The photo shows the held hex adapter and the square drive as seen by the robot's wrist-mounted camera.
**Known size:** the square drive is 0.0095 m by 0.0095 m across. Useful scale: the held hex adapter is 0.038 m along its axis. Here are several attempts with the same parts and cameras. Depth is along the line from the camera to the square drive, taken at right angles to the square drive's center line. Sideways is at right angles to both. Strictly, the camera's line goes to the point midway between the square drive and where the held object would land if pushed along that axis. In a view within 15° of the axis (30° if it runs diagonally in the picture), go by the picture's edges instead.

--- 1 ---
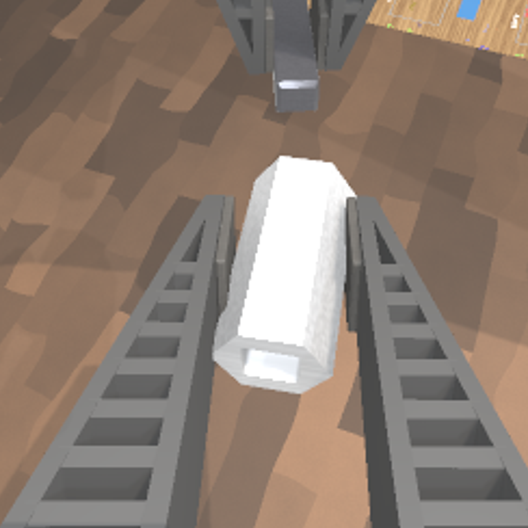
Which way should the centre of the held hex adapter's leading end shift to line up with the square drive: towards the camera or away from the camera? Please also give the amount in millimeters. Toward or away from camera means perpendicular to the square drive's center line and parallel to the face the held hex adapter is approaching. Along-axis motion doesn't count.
Towards, 9 mm

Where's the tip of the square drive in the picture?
[297, 99]

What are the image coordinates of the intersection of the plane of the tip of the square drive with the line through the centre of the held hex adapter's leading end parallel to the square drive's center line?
[298, 126]

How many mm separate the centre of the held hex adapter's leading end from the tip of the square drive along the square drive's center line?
16 mm

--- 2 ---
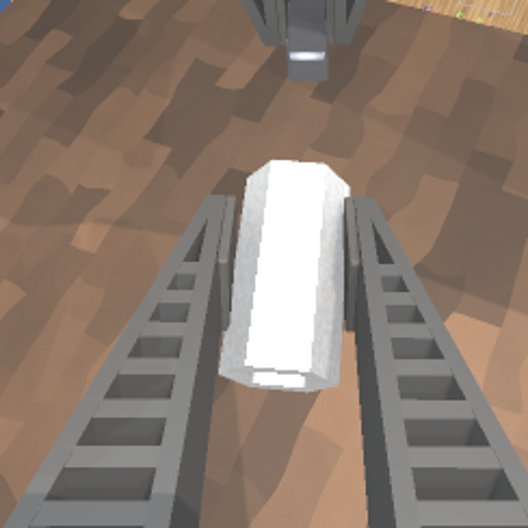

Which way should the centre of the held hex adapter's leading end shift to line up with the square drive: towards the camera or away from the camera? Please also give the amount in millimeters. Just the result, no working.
Towards, 1 mm

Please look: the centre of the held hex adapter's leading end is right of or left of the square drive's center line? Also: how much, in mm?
Left, 2 mm

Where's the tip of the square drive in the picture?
[307, 70]

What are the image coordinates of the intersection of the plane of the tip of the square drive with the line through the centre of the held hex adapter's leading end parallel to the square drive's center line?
[299, 73]

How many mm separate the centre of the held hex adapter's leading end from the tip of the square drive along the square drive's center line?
31 mm

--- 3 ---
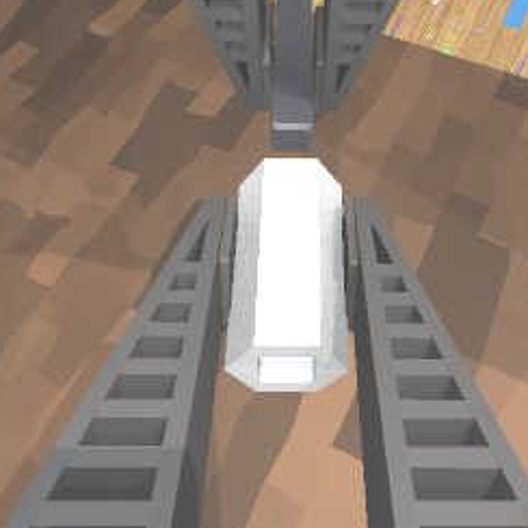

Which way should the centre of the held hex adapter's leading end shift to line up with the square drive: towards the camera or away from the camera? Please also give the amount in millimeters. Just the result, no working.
0 mm

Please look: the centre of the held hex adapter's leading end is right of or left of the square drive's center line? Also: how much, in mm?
0 mm

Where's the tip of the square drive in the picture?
[291, 140]

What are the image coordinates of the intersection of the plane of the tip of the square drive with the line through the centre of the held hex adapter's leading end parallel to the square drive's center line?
[291, 140]

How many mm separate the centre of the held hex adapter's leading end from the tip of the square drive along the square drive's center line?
12 mm

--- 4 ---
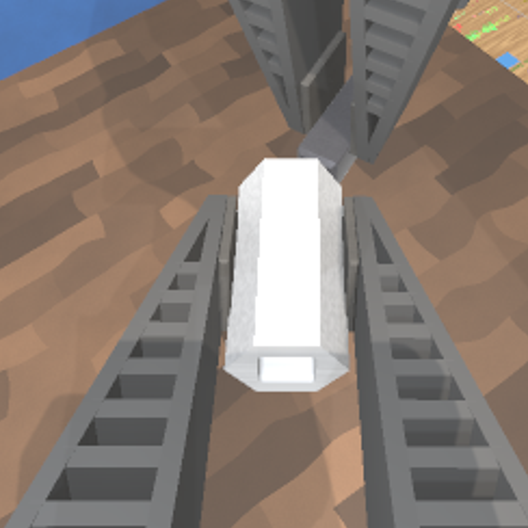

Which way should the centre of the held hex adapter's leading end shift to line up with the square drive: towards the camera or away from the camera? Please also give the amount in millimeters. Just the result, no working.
Towards, 1 mm

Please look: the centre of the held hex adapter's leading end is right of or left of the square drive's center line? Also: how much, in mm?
Left, 3 mm

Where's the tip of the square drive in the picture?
[314, 172]

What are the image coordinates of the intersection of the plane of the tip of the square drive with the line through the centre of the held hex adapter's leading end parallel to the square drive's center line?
[303, 168]

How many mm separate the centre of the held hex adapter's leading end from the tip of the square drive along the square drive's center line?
5 mm

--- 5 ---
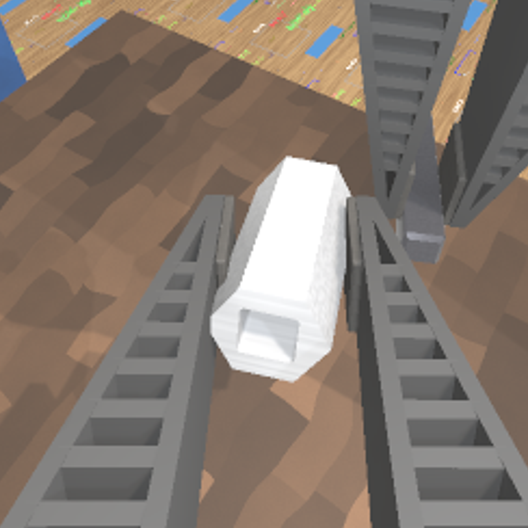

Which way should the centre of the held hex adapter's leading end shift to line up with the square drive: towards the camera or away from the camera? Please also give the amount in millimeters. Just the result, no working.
Away, 20 mm

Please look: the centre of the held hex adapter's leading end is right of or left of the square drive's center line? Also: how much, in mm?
Left, 25 mm

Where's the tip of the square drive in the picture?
[421, 251]

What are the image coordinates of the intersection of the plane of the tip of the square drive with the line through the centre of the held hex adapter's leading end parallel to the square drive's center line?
[307, 187]

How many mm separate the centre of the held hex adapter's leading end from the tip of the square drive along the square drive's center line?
2 mm

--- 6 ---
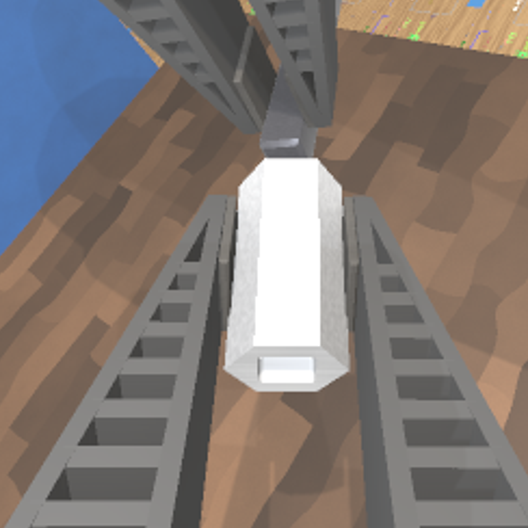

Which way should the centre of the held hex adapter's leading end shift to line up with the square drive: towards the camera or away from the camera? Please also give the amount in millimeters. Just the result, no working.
Away, 1 mm

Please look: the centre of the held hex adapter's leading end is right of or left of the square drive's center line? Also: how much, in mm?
Right, 3 mm

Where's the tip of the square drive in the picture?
[284, 158]

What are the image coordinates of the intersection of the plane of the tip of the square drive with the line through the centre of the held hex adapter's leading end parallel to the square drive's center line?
[296, 158]

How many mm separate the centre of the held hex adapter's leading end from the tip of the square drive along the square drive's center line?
7 mm

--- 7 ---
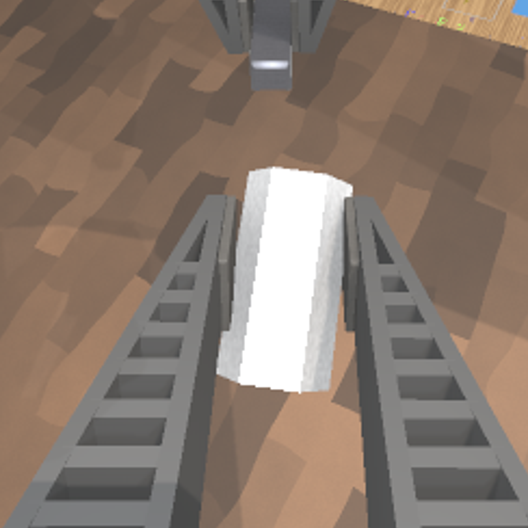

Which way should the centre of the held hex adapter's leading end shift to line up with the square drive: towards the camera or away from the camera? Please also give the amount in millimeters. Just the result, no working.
0 mm

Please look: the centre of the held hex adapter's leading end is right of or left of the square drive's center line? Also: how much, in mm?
Right, 7 mm

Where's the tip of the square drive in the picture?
[270, 79]

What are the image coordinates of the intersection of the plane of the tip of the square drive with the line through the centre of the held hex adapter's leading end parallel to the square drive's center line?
[301, 80]

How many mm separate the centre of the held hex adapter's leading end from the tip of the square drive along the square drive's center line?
27 mm
